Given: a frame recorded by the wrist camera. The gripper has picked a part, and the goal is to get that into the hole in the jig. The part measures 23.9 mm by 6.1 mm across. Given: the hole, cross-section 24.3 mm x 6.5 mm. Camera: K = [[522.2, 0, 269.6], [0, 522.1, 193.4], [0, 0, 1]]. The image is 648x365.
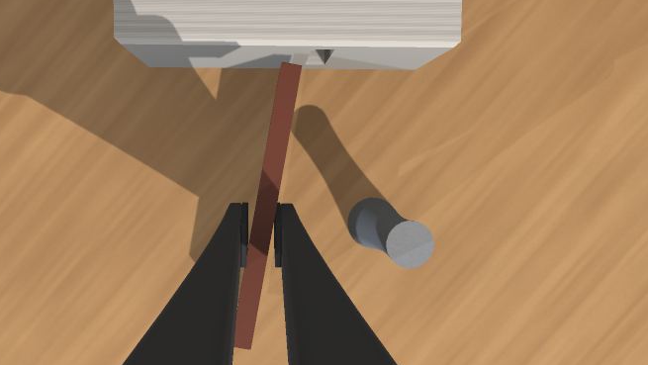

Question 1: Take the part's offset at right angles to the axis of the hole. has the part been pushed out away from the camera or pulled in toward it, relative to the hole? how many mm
pushed out away from the camera, 3 mm
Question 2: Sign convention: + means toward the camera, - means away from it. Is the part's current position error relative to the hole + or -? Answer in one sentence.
The error is -.
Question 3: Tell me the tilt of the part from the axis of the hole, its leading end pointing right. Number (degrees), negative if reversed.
10
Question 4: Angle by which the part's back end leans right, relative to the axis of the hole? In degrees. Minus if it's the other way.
-10
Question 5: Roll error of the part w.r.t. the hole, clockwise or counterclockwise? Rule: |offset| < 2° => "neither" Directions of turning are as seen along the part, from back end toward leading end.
neither
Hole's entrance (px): [318, 57]
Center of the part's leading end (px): [289, 70]
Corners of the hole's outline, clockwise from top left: [312, 49], [334, 49], [324, 64], [304, 64]
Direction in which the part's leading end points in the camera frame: [0.18, -0.98, -0.06]
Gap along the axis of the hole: 3 mm
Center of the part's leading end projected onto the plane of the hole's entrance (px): [289, 59]
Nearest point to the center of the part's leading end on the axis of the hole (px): [318, 69]
